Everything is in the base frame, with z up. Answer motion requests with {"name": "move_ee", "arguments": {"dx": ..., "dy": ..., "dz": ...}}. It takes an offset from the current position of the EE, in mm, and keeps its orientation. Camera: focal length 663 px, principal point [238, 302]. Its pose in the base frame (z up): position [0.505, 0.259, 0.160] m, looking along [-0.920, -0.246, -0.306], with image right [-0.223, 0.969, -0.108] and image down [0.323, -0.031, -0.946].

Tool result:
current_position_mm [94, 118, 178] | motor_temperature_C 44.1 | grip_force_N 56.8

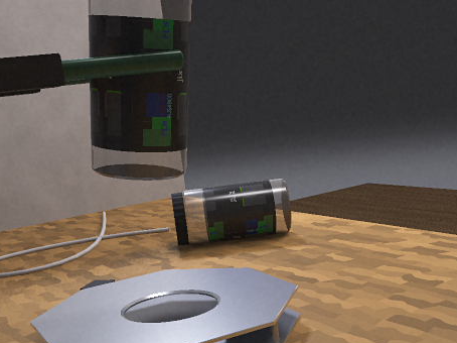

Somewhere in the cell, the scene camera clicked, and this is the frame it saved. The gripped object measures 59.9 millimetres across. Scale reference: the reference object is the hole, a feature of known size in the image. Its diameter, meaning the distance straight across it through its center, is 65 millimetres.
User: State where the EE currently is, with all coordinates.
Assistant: [94, 118, 178]
